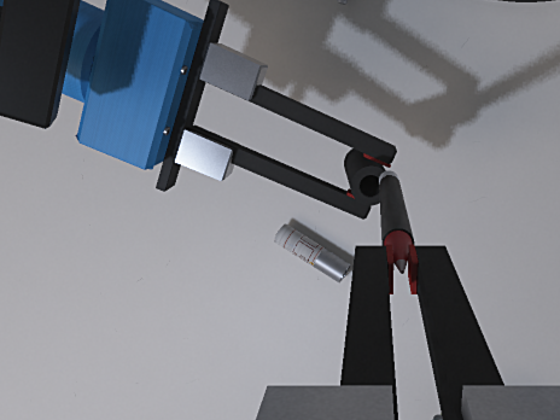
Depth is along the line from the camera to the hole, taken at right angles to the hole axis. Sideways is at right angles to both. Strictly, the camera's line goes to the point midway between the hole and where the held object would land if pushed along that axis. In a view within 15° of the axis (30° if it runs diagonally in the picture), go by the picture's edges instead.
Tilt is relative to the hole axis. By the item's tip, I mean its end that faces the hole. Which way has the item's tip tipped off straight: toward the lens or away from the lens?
Away from the lens, by 8°.
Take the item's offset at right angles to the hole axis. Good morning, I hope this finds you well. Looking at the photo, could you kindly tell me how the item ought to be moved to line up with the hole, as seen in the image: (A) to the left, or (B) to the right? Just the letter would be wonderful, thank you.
A
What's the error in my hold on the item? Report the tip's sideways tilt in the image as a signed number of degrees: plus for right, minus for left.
4°
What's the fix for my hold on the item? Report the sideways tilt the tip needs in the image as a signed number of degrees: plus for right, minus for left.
-4°
